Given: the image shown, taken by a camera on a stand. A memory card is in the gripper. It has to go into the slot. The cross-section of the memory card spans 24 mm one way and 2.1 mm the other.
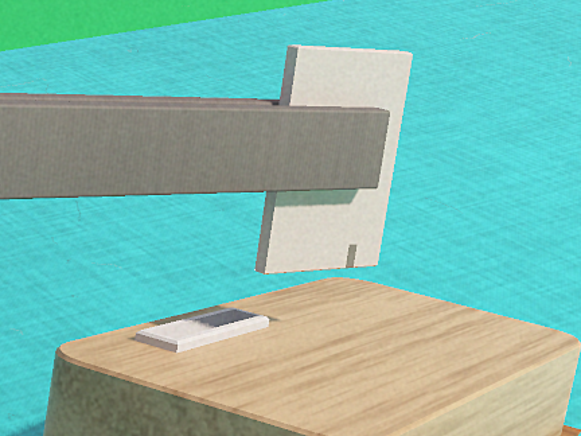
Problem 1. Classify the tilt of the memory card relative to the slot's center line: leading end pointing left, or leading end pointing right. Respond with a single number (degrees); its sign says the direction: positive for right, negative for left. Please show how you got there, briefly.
Leading end at (317, 268)
30 mm back along its center line: (350, 63)
If it were straight, that would be at (355, 63)
The difference has a component of 5.5 px left
At about 7.06 px/mm, that's 5.5 / 7.06 = 0.8 mm
Its rear end leans asin(0.8 / 30) = 2° that way, so its leading end points right
=> 2

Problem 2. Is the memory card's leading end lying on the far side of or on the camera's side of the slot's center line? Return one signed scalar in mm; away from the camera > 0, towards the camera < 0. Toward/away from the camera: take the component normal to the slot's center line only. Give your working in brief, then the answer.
Leading end at (317, 268), slot at (206, 323)
Gap along the axis ≈ 9.5 mm
Pushed straight in, it lands at (306, 330)
Its miss has a component of 9.6 px away from the camera
Scale that way ≈ 1.5 px/mm
Offset = 9.6 / 1.5 = 6.4 mm
=> 6.4

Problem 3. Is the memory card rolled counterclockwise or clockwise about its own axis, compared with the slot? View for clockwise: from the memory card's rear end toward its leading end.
clockwise

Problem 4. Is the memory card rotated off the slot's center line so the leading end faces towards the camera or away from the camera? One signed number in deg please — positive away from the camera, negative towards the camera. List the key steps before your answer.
If it were straight, the memory card would be seen about 80° from end-on
It's seen about 78° from end-on
Its rear end leans 80 - 78 = 2° towards the camera, so its leading end points away from the camera
=> 2
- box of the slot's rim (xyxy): [148, 309, 258, 338]
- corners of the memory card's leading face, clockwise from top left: (254, 271), (366, 262), (377, 266), (264, 274)
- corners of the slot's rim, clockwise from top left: (148, 331), (234, 309), (258, 315), (174, 338)
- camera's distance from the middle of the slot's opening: 24.3 cm
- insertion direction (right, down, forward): [-0.16, 0.95, 0.26]
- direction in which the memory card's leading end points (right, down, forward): [-0.13, 0.95, 0.28]
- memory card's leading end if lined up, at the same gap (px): (216, 259)
